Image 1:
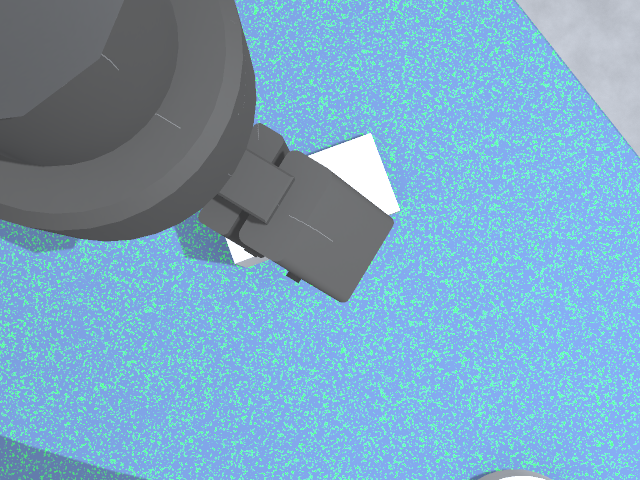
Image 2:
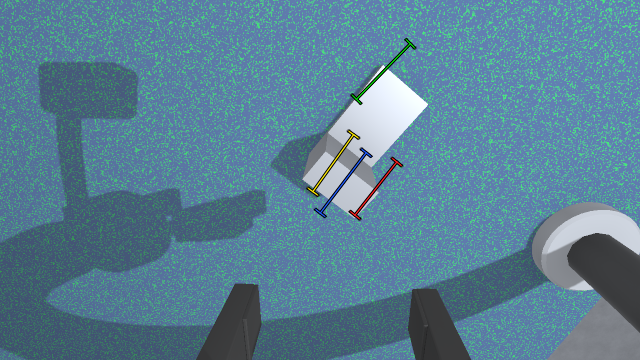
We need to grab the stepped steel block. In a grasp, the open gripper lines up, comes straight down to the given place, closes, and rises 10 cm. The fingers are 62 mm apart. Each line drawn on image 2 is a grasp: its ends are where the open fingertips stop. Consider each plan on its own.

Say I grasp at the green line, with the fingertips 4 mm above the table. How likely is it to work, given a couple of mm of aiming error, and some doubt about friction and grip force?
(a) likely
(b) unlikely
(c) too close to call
b

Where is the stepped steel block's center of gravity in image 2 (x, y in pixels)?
(350, 156)

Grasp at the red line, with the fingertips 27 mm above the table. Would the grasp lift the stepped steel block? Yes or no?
No
